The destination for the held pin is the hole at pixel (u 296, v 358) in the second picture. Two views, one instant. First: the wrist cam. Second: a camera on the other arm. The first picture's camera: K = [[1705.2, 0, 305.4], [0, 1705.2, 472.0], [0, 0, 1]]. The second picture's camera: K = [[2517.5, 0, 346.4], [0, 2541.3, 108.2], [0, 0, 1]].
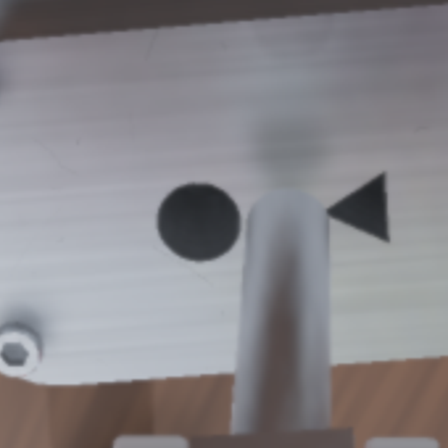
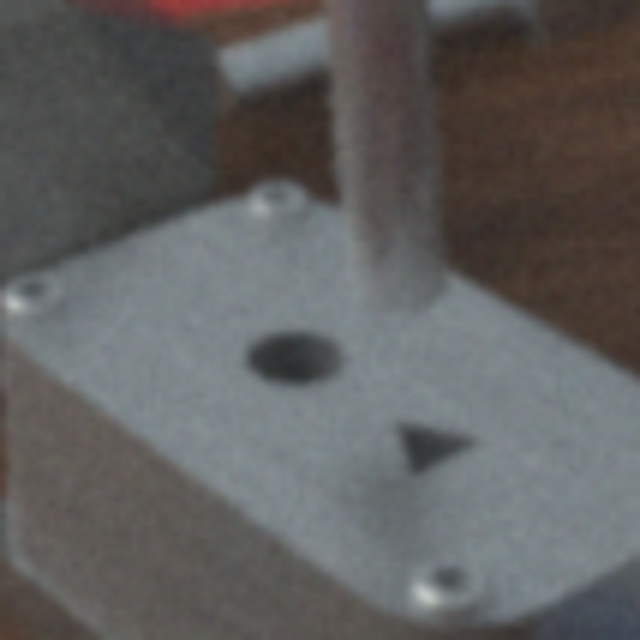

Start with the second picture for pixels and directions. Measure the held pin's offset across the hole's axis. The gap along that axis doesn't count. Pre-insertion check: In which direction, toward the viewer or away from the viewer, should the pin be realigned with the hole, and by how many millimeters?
Away from the viewer, 5.6 mm
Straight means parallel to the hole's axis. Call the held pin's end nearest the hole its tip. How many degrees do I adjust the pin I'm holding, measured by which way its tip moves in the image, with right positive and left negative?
-5.2°
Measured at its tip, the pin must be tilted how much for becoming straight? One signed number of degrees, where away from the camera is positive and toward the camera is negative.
-2.6°
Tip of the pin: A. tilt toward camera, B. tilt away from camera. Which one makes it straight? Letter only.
A
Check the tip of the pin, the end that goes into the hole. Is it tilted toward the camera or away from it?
Away from it
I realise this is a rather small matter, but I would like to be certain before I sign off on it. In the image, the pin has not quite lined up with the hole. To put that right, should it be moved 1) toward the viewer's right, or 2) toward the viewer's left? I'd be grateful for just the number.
2
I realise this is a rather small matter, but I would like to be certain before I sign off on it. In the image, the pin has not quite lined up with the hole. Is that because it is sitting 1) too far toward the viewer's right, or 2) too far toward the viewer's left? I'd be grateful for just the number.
1
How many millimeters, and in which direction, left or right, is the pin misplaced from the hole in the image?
9.2 mm, right
